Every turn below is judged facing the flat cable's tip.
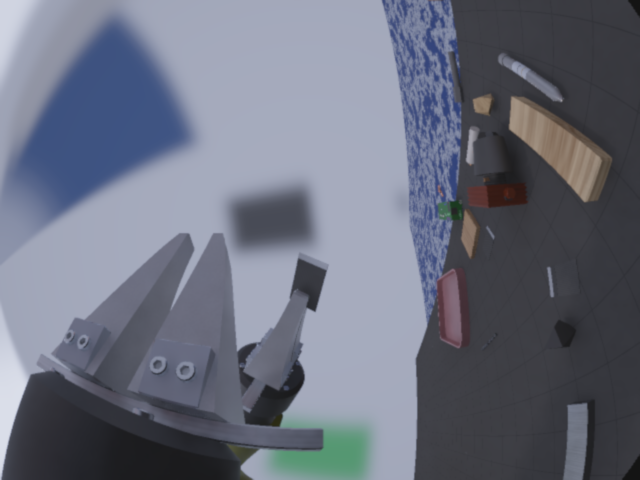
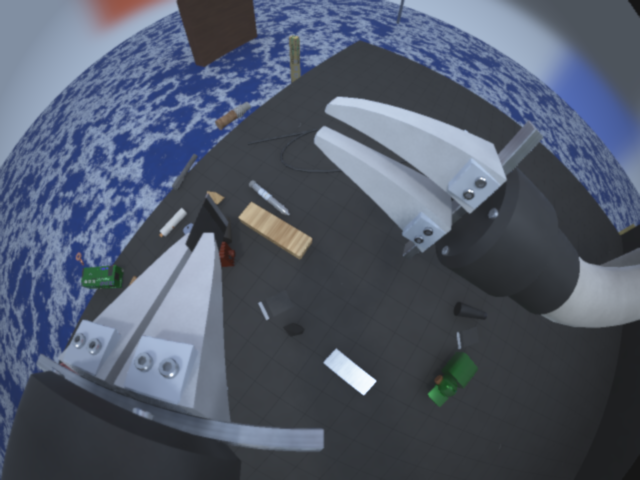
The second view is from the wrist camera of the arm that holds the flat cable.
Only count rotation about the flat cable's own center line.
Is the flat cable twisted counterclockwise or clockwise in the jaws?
clockwise
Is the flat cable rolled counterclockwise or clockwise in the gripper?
clockwise
